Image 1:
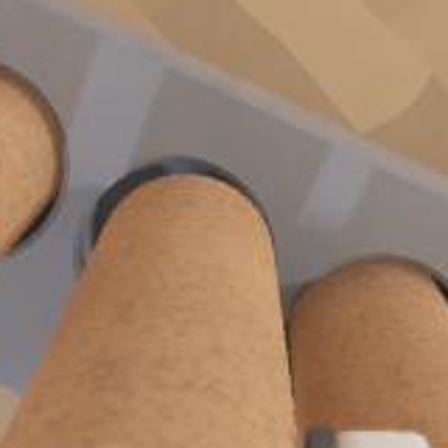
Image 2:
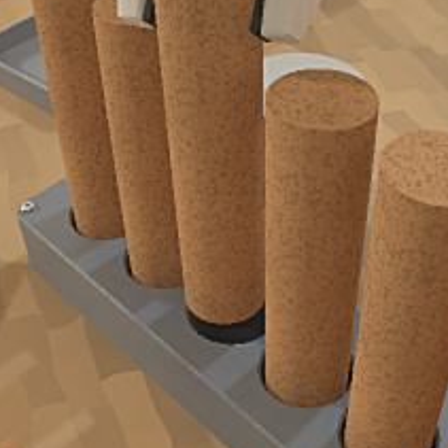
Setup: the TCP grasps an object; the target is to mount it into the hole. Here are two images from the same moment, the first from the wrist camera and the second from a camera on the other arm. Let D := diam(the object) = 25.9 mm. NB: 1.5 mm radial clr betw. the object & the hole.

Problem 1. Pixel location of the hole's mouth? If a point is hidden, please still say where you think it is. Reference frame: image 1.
(173,259)
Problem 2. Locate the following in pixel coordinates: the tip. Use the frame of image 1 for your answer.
(185,263)
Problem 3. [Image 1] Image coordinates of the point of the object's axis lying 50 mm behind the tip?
(171,349)
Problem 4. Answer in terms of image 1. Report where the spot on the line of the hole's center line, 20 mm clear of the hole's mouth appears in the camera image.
(166,286)
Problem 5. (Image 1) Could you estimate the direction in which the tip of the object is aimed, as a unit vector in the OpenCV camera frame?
[0.06, -0.33, 0.94]
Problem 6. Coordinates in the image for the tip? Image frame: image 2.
(225,293)
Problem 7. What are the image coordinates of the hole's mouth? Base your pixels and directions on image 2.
(232,309)
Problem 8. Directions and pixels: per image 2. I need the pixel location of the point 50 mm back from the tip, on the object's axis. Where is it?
(218,171)
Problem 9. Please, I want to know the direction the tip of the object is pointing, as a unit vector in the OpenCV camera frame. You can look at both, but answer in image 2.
[0.02, 0.59, 0.81]
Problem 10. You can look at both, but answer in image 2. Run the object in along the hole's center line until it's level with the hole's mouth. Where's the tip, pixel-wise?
(226,308)
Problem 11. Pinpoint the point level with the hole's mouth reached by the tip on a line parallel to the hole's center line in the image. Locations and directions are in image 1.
(187,254)
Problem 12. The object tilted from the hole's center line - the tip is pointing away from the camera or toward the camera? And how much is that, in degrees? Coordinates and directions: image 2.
Toward, 0.5°
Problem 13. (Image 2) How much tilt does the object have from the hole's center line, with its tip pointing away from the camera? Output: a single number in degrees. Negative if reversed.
-0.5
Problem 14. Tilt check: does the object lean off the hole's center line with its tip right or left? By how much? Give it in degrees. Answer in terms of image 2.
Right, 0.4°
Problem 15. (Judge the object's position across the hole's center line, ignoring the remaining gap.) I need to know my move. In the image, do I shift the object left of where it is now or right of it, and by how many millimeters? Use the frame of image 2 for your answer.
Right of it, 2.2 mm
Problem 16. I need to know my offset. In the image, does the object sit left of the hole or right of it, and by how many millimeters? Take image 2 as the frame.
Left of it, 2.2 mm
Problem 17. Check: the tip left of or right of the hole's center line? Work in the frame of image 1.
Right
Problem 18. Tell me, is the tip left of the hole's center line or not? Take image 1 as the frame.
No
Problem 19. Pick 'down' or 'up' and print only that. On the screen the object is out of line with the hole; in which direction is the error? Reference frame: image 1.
up
